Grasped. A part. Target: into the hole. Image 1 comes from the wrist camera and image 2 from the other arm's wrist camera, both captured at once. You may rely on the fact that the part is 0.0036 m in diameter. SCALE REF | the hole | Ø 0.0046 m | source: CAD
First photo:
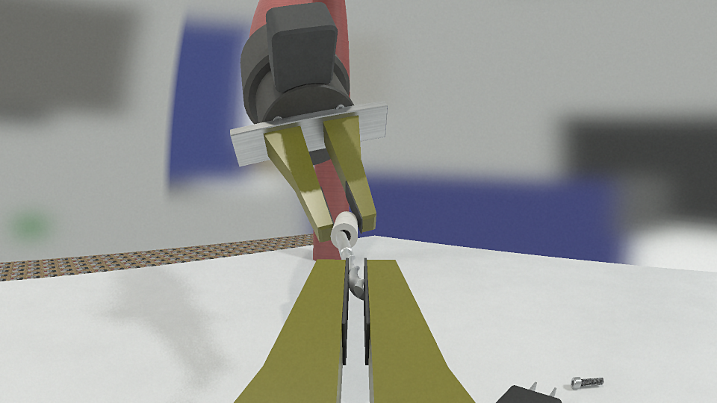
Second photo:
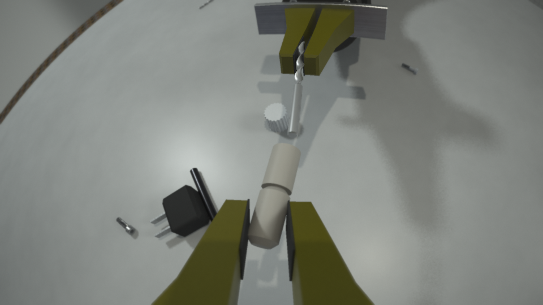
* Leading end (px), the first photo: (340, 236)
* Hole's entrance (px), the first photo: (344, 236)
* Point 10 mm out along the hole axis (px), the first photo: (343, 243)
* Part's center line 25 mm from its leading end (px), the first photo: (347, 256)
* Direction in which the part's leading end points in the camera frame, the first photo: [-0.10, -0.12, 0.99]
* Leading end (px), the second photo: (292, 135)
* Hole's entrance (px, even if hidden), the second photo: (286, 151)
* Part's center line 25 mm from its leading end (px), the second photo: (298, 82)
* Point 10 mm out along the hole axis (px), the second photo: (293, 126)
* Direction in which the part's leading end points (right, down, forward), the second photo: [-0.15, 0.86, -0.49]
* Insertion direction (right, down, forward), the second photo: [-0.26, 0.85, -0.46]
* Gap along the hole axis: 5.5 mm
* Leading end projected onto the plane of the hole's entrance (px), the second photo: (289, 149)
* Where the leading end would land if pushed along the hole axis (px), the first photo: (341, 233)

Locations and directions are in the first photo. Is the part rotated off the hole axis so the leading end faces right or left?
Left

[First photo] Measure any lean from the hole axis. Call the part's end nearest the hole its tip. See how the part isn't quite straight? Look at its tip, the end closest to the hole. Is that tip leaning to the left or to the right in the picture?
Left

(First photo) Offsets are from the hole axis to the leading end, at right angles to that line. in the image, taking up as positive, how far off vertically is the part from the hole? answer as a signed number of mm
+1.3 mm

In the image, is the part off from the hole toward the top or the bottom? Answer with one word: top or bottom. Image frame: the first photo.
top
